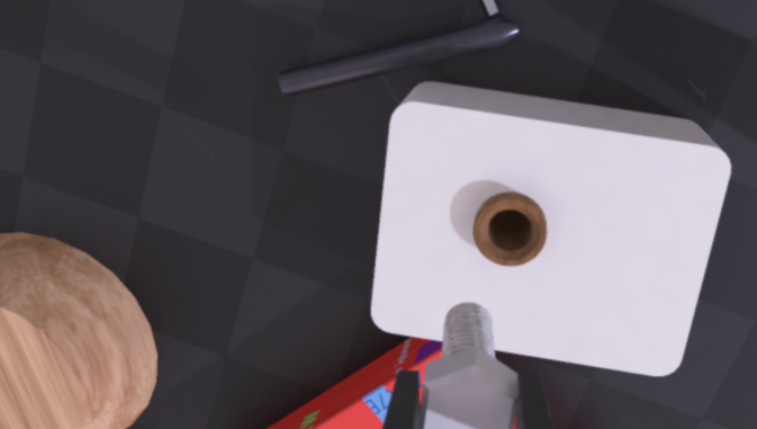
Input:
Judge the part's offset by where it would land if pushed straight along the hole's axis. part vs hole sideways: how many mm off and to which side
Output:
7.6 mm, left
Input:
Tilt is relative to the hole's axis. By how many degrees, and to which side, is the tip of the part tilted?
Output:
5° to the left
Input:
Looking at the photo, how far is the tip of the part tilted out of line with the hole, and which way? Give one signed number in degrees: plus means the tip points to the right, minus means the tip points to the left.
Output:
-5°
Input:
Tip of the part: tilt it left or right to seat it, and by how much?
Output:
Right by 5°
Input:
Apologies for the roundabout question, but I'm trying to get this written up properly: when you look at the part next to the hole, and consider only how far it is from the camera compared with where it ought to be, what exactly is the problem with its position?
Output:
It's too far from the camera
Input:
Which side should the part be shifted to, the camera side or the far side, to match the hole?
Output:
The camera side, 13.3 mm.
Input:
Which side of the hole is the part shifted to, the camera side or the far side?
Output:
The far side, 13.3 mm.
